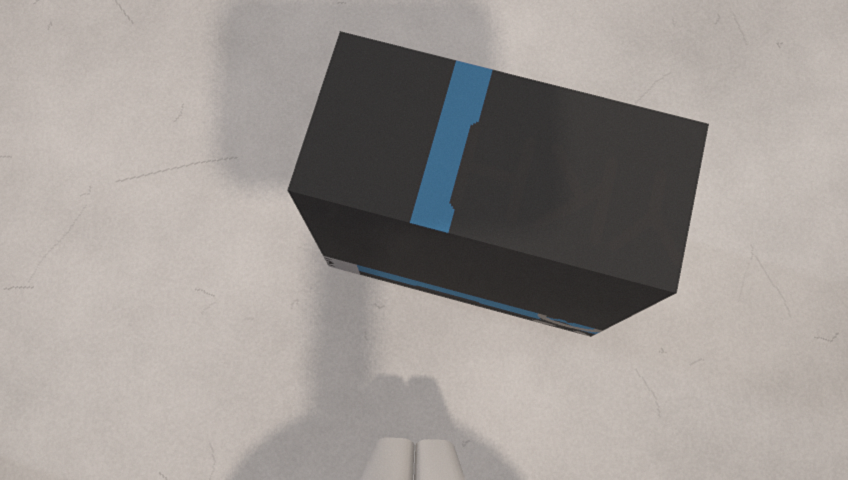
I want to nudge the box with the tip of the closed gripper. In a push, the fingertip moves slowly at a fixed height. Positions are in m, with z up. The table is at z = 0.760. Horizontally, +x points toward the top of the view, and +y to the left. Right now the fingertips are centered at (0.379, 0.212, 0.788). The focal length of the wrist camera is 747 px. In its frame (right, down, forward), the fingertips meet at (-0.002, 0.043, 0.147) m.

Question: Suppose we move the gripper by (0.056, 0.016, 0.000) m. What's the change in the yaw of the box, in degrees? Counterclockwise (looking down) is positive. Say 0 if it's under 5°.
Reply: -24
